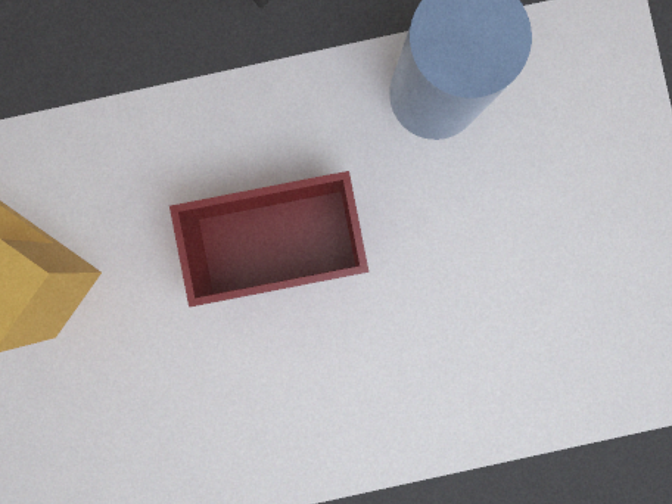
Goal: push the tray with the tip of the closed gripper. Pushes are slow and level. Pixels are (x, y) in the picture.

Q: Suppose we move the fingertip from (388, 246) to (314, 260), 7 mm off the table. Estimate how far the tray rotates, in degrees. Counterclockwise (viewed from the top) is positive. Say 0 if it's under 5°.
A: -13
